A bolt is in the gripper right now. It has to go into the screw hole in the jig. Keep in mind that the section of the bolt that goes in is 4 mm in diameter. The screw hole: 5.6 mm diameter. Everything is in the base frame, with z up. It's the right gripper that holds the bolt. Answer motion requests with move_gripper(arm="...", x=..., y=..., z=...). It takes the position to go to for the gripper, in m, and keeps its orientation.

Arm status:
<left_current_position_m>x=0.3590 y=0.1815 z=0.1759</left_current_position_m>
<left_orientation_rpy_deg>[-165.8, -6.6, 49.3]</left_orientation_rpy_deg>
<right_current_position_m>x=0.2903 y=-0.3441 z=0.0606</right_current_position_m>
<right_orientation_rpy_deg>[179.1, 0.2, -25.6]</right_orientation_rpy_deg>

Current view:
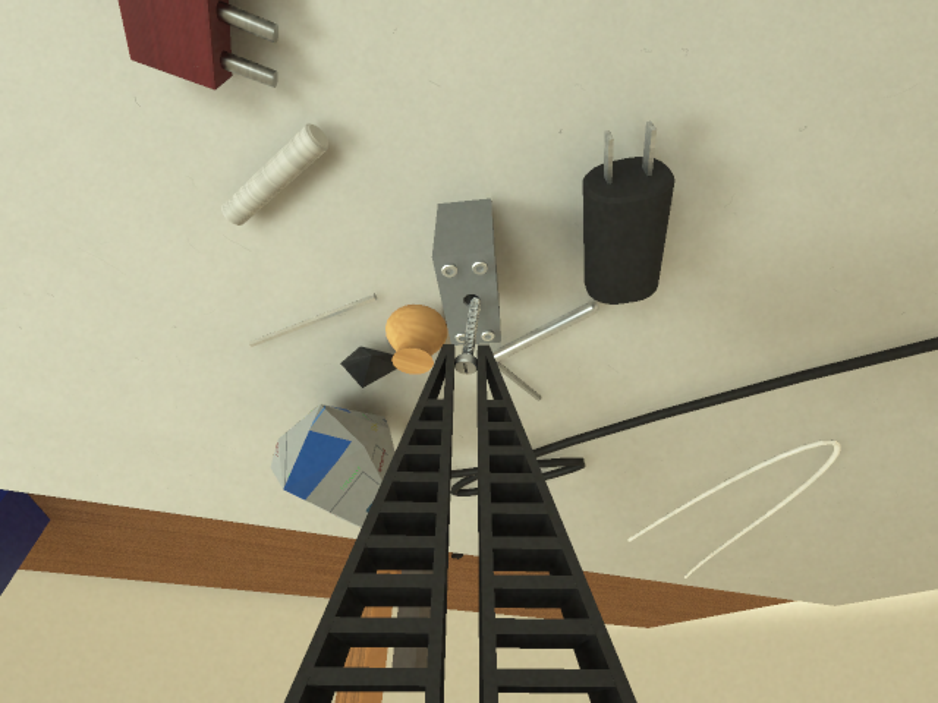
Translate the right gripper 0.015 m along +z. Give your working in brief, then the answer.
Now at x=0.2903 y=-0.3441 z=0.0606
Move by x=0.0000 y=0.0000 z=0.0150
x: 0.2903 + 0.0000 = 0.2903
y: -0.3441 + 0.0000 = -0.3441
z: 0.0606 + 0.0150 = 0.0756
Answer: move_gripper(arm="right", x=0.2903, y=-0.3441, z=0.0756)
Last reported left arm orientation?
[-165.8, -6.6, 49.3]
